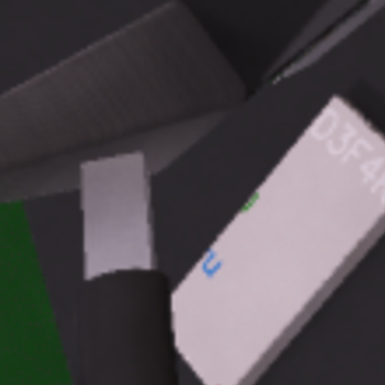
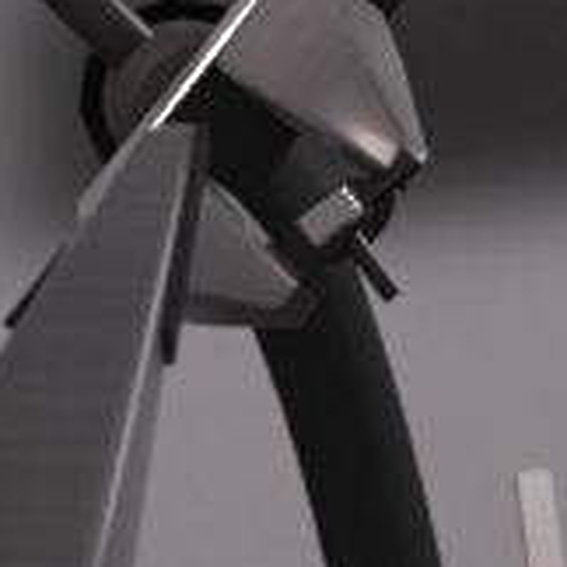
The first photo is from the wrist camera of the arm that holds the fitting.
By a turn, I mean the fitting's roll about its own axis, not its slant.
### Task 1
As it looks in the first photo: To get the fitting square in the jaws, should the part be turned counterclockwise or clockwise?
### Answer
Clockwise

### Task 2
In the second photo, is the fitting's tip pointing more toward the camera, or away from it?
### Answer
Toward

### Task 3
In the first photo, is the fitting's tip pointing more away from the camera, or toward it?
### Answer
Away

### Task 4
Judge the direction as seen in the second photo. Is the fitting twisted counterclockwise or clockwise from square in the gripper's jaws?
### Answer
Clockwise

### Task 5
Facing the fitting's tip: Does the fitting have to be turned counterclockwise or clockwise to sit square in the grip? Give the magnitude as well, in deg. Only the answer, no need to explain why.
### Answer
16° counterclockwise
